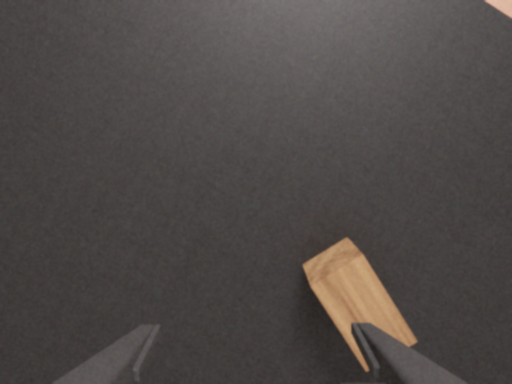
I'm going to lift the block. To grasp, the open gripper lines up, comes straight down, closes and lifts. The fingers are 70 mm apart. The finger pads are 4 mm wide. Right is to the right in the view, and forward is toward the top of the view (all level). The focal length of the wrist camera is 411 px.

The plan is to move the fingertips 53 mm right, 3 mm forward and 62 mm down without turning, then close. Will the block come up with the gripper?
No.

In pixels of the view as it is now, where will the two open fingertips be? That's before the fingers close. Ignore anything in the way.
(290, 266) and (425, 265)

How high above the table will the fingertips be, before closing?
21 mm

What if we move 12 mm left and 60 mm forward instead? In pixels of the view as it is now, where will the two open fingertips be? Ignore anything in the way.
(121, 166) and (321, 164)

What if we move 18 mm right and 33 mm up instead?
(198, 381) and (439, 379)

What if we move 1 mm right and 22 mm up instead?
(148, 361) and (369, 359)

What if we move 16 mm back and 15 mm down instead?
(170, 349) and (340, 347)

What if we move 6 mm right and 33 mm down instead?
(190, 295) and (346, 293)

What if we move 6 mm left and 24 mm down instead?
(160, 302) and (323, 301)
